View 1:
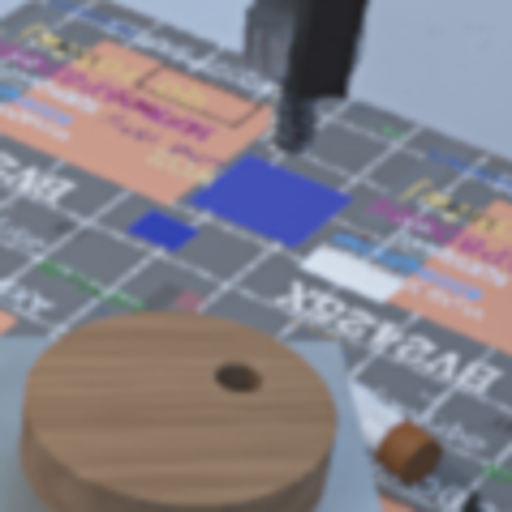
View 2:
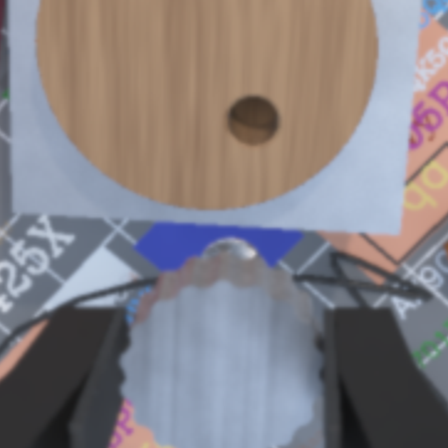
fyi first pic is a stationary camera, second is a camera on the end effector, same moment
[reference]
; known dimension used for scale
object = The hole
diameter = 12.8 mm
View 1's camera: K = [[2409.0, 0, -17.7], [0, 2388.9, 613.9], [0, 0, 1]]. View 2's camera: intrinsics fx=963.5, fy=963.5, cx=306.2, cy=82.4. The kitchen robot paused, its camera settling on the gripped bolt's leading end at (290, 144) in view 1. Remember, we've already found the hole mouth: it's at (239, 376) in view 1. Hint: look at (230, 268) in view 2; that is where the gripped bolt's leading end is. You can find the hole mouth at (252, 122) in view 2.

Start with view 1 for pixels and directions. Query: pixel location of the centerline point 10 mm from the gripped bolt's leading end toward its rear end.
(294, 108)
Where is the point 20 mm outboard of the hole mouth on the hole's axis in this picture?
(248, 315)
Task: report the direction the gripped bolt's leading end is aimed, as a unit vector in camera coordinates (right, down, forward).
[-0.03, 0.76, 0.65]
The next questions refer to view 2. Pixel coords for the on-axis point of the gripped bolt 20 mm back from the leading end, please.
(226, 324)
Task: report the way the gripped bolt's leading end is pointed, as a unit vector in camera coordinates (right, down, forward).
[-0.04, -0.25, 0.97]
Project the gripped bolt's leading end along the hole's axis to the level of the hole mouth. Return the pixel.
(252, 136)
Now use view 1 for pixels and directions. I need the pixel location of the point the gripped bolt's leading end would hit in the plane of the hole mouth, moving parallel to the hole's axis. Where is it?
(253, 376)
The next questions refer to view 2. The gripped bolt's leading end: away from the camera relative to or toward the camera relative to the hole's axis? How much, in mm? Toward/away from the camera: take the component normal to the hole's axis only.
3.7 mm away
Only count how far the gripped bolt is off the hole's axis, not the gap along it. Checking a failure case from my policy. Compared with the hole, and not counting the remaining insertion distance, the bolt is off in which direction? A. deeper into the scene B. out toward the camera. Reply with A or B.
A
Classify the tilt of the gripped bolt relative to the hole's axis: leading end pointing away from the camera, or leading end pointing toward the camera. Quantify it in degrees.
1 degree away
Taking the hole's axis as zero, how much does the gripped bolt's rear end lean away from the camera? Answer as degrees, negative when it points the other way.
-1
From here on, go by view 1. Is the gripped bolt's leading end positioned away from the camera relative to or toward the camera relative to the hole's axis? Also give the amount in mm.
0.9 mm away
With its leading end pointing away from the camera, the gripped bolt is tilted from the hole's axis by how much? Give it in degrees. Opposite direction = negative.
-2
